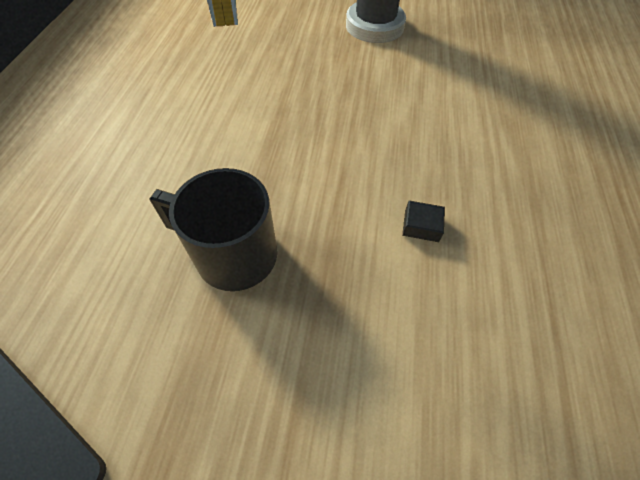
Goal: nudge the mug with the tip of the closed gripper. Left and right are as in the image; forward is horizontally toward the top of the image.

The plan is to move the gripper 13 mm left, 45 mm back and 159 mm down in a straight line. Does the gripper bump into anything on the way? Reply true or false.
true
